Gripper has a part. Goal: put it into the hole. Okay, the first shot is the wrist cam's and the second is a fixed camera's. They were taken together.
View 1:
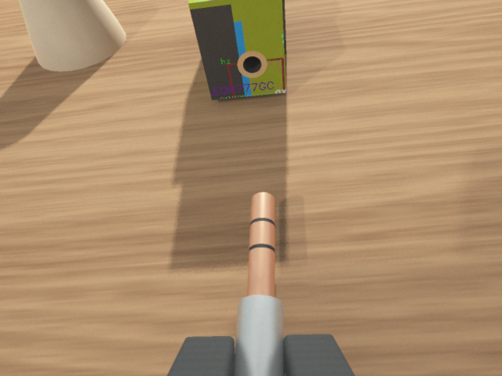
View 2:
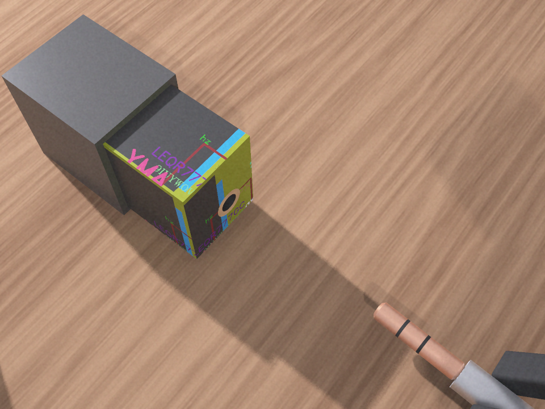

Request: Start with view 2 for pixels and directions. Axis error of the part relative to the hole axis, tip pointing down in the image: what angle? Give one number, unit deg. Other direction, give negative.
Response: -3

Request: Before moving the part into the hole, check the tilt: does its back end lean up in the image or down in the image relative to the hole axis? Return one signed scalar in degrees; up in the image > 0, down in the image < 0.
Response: -3

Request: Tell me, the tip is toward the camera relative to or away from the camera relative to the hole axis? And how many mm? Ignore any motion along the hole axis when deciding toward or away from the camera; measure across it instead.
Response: Away, 5 mm
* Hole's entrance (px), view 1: [252, 64]
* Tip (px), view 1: [263, 196]
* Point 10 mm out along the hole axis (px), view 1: [252, 80]
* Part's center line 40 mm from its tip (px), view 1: [259, 352]
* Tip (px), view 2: [377, 308]
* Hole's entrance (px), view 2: [229, 202]
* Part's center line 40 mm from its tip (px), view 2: [489, 396]
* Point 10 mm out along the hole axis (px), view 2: [252, 219]
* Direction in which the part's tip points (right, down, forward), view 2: [-0.75, -0.57, 0.34]
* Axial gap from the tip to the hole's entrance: 59 mm
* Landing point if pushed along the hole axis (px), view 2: [233, 206]
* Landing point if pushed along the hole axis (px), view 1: [257, 75]
